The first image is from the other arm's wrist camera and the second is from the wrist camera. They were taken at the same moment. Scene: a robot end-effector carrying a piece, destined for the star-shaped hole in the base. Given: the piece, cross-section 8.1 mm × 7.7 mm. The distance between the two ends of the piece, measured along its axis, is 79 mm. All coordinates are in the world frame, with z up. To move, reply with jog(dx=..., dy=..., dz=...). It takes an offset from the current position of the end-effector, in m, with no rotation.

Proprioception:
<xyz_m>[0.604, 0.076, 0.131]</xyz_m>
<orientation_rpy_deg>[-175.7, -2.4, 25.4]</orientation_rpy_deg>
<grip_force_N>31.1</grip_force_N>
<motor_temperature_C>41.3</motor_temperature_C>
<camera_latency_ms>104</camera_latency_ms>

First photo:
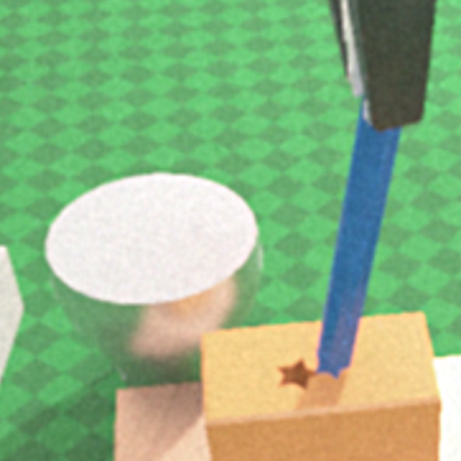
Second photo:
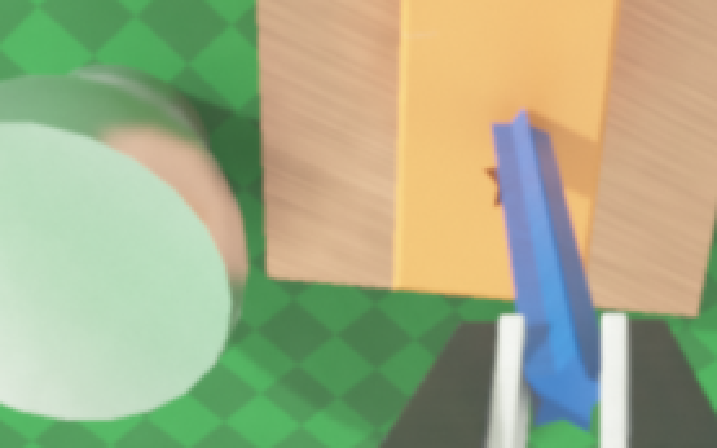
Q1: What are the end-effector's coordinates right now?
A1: [0.604, 0.076, 0.131]
